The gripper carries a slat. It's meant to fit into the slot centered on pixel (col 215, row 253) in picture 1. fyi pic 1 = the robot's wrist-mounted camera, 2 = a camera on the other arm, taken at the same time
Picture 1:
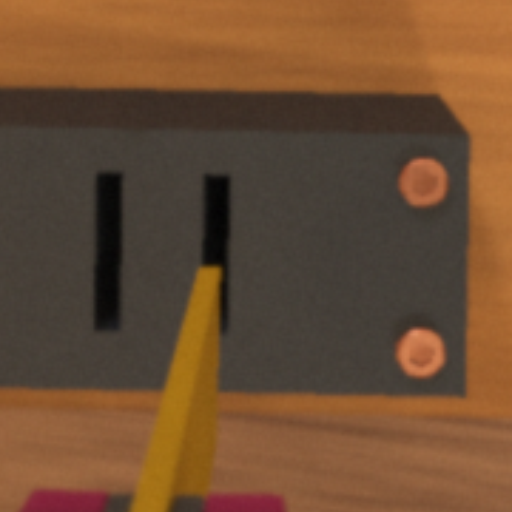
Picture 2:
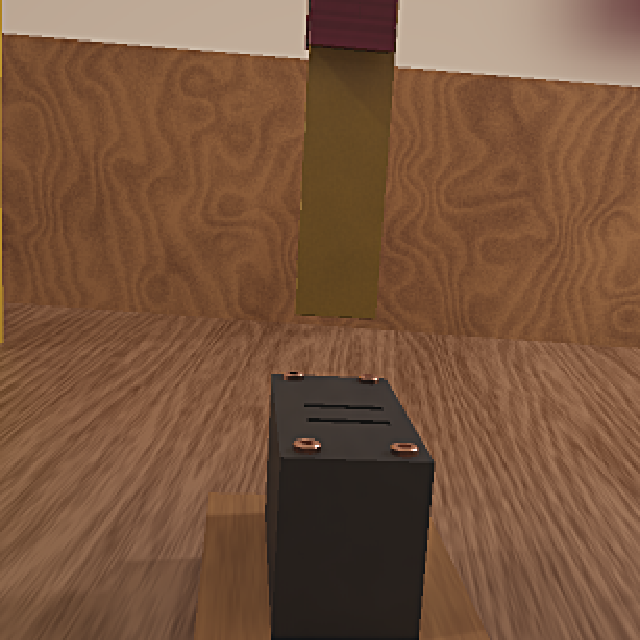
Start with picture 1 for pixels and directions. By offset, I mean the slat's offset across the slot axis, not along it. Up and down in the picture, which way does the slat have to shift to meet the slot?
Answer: Up

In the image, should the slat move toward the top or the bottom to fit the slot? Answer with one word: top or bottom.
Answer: top

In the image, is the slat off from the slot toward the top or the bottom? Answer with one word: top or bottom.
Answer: bottom
